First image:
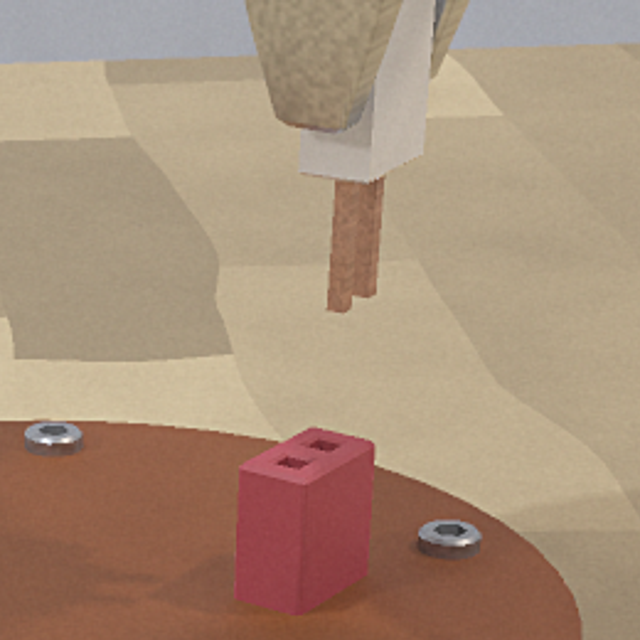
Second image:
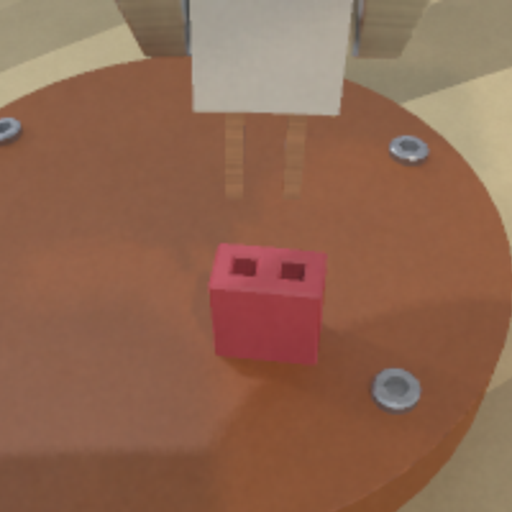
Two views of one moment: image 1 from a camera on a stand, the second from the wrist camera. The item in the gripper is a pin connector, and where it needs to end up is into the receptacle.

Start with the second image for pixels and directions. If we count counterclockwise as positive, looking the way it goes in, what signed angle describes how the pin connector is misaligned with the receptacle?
7°
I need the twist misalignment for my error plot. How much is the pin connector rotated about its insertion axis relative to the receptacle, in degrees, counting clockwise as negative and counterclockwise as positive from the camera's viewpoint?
7°
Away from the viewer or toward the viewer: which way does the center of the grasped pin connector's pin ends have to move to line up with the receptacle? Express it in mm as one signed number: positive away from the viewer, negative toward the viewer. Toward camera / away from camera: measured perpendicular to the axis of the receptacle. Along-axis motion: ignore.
3.4
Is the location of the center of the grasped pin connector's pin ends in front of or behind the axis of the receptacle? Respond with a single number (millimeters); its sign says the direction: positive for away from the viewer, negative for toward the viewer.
-3.4
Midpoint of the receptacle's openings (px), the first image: (308, 451)
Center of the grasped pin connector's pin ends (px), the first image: (351, 302)
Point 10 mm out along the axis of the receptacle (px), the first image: (314, 339)
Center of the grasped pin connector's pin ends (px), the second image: (263, 193)
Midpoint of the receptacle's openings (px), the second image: (268, 267)
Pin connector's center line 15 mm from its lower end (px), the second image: (268, 57)
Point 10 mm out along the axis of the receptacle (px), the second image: (268, 199)
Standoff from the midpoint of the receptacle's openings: 13.8 mm
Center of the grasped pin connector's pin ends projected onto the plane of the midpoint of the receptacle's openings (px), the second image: (264, 290)
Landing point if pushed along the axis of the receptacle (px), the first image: (342, 460)
